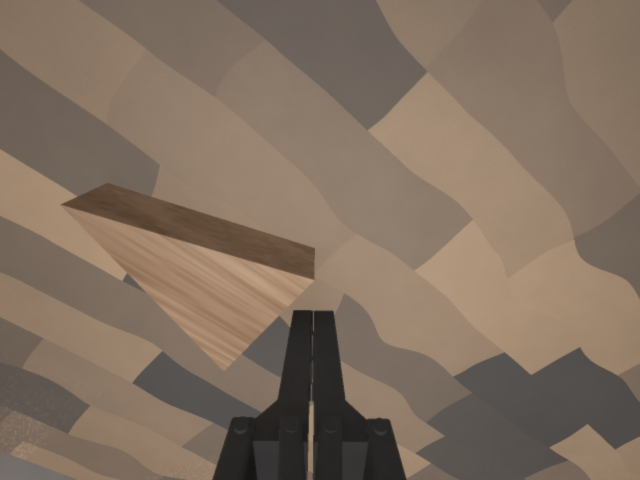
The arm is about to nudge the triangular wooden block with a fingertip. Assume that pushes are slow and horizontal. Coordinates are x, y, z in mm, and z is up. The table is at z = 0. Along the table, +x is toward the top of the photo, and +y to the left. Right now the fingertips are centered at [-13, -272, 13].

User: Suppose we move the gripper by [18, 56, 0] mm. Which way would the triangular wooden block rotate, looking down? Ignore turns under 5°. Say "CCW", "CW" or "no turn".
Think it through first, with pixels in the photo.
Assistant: The push goes from [313, 327] to [190, 297].
In the photo, it goes mostly left.
The center of mass is at [216, 275].
The push's line passes below the center of mass.
Pushing left, below the center of mass, turns it clockwise.
Answer: CW
